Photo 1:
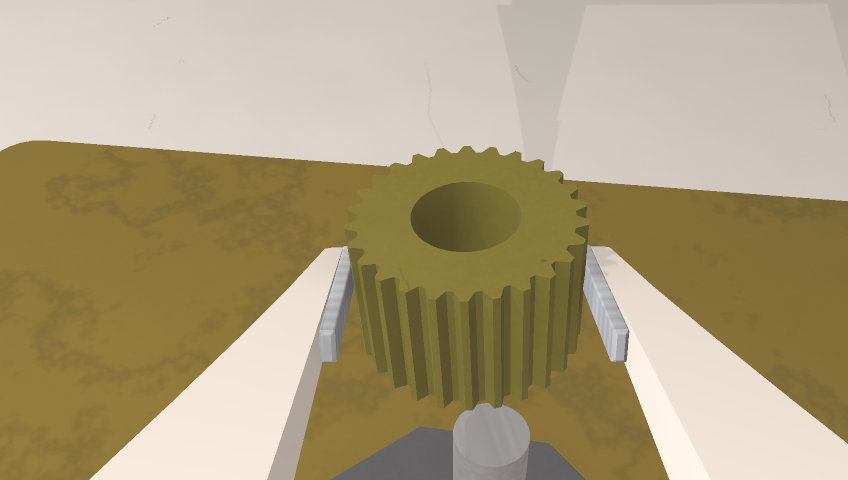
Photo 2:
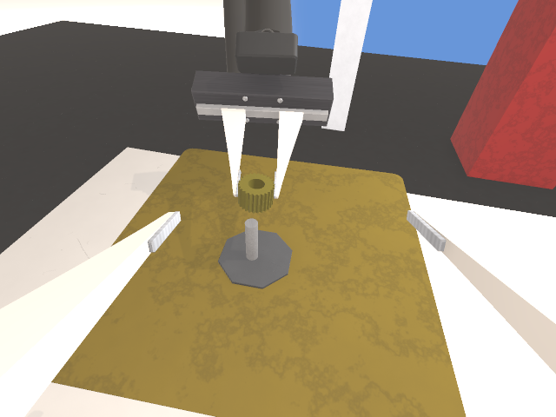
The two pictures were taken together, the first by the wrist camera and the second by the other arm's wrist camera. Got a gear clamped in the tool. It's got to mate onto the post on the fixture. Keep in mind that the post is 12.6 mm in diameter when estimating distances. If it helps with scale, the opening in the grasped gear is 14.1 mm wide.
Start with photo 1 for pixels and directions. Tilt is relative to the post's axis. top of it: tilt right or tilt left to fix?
right

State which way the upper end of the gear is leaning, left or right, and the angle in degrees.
Left, 3 degrees

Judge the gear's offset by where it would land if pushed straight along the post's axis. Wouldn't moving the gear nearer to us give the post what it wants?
No

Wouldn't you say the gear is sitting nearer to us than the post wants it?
Yes
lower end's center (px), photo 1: (470, 322)
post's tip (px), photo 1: (491, 433)
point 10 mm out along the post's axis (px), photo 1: (493, 395)
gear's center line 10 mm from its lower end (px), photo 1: (467, 271)
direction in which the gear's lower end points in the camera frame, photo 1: [0.06, 0.76, 0.65]
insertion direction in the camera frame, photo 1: [0.02, 0.76, 0.65]
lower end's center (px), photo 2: (255, 201)
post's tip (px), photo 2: (251, 223)
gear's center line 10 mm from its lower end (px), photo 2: (256, 192)
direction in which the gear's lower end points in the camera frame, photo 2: [-0.09, 0.74, 0.67]
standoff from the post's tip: 26.9 mm
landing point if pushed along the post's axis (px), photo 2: (255, 222)
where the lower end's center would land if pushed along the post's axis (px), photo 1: (467, 436)

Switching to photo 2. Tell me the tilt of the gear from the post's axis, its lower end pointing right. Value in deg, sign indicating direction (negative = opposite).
-3
